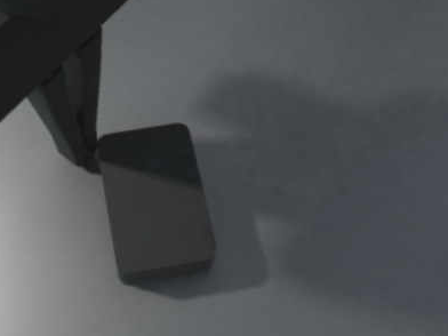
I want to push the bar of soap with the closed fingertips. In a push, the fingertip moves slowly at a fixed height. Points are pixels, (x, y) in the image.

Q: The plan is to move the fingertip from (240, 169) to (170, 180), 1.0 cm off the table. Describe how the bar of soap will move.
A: It slides, and turns counterclockwise by about 20° (seen from above).

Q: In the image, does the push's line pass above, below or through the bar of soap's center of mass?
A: Above it

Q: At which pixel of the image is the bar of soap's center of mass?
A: (154, 202)

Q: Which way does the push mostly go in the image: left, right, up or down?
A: left
